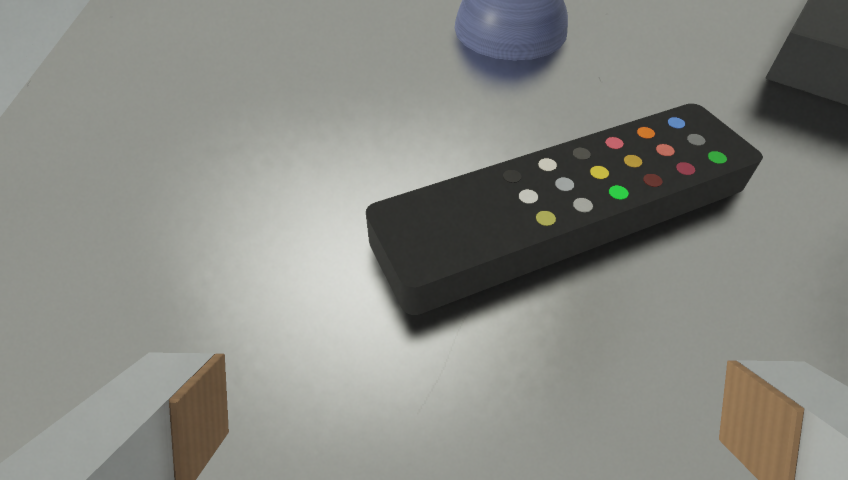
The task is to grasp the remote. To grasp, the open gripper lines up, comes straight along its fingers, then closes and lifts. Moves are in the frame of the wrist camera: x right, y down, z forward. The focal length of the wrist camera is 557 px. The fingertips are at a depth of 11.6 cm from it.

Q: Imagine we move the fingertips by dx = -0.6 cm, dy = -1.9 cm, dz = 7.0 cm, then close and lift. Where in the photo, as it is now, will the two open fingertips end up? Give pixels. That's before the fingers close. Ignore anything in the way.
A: (283, 279) and (592, 283)

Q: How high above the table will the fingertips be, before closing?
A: 1.4 cm

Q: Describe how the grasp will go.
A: It slips out as the fingers close.
